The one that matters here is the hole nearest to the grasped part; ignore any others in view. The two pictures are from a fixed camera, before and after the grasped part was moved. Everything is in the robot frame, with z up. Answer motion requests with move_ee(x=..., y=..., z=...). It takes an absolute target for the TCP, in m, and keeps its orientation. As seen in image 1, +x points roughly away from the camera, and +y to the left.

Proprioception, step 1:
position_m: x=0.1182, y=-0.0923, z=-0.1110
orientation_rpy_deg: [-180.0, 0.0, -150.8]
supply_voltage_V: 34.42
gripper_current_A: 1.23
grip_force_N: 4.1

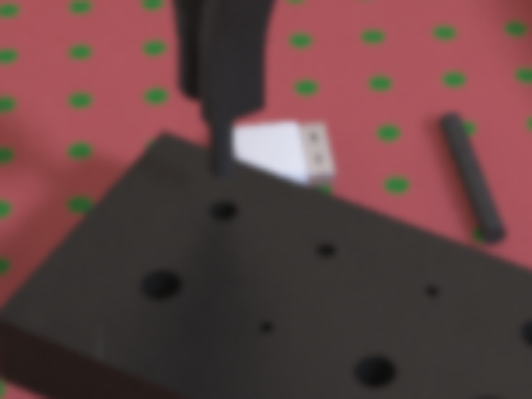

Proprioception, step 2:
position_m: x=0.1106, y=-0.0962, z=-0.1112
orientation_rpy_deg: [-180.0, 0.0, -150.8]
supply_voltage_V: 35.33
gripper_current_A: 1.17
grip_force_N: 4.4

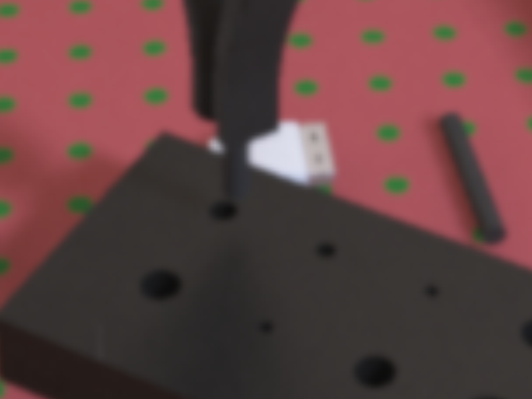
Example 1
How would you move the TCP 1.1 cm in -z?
move_ee(x=0.1106, y=-0.0962, z=-0.1222)
